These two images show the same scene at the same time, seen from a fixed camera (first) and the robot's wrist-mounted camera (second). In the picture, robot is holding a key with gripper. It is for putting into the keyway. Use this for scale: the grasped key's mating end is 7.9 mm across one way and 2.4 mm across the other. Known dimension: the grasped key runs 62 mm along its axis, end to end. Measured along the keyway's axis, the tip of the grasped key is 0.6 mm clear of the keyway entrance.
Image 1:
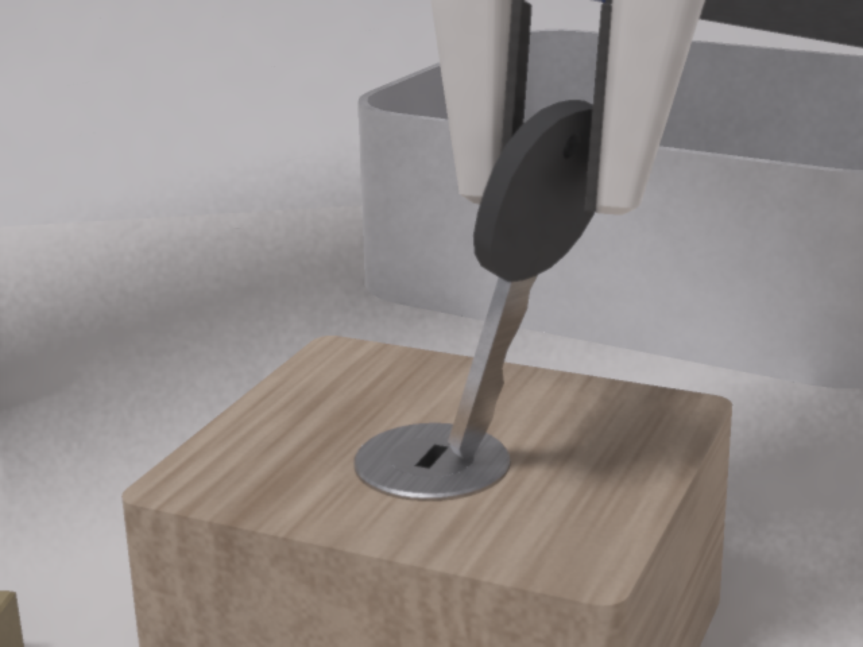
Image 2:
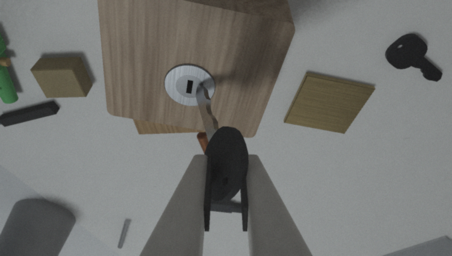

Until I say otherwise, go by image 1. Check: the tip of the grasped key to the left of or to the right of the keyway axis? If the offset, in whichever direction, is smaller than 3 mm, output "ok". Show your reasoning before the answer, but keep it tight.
Tip at (463, 454), keyway at (431, 456)
Gap along the axis ≈ 0.6 mm
Pushed straight in, it lands at (463, 457)
Its miss has a component of 31.9 px right
Scale that way ≈ 6.16 px/mm
Offset = 31.9 / 6.16 = 5.2 mm
Answer: right

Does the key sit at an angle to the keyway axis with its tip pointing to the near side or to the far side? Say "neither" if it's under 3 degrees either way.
far side

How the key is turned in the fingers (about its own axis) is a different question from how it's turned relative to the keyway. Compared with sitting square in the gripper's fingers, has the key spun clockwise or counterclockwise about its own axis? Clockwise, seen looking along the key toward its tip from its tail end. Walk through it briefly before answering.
Across its tip, its midline runs from (458, 450) to (469, 458)
Square in the fingers, that would run from (456, 451) to (470, 456)
So it's rolled about 29° clockwise
Answer: clockwise

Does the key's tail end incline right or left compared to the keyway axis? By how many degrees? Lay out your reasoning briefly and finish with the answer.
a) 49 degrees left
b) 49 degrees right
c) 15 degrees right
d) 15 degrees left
Tip at (463, 454)
50 mm back along its center line: (550, 178)
If it were straight, that would be at (459, 156)
The difference has a component of 89.3 px right
At about 6.78 px/mm, that's 89.3 / 6.78 = 13.2 mm
Its tail end leans asin(13.2 / 50) = 15° that way, so its tip points left
Answer: c

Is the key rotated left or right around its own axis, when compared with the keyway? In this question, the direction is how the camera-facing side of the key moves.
left

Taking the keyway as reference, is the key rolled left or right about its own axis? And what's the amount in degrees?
left, 17 degrees
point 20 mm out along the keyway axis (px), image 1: (429, 343)
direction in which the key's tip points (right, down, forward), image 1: [-0.24, 0.85, 0.47]
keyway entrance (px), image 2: (189, 86)
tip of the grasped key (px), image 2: (199, 86)
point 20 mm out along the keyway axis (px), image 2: (184, 113)
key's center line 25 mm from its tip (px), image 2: (210, 122)
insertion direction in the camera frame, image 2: [0.03, -0.70, 0.71]
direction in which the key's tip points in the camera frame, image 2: [-0.25, -0.71, 0.66]
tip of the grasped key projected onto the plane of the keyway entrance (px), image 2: (199, 86)

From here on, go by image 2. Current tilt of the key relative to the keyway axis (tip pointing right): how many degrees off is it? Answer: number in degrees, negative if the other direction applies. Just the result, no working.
-16

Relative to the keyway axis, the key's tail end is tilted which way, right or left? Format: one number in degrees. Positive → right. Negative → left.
16

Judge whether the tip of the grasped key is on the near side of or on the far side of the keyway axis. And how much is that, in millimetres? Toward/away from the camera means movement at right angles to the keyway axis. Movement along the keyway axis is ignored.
near side, 1.7 mm
